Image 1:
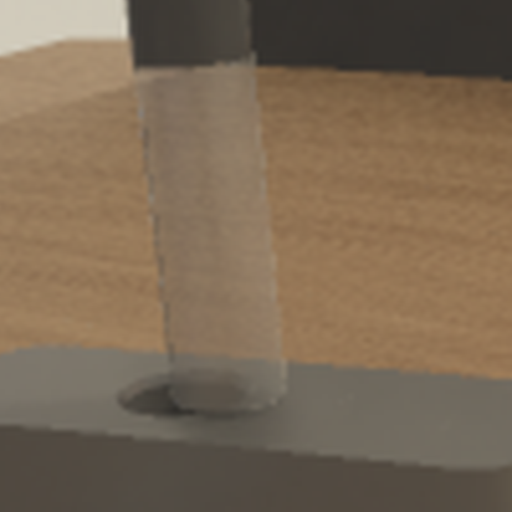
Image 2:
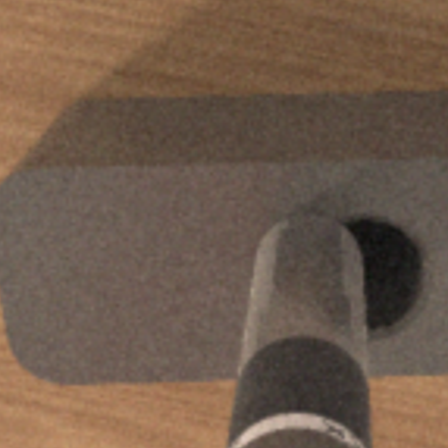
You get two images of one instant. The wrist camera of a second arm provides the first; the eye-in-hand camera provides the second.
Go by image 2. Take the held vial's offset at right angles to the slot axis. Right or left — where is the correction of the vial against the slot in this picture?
Right
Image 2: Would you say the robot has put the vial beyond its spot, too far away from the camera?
No
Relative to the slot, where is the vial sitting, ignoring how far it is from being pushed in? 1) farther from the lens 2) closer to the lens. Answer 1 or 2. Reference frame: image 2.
2
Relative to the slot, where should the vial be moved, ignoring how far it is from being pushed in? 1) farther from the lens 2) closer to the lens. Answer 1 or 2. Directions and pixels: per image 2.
1
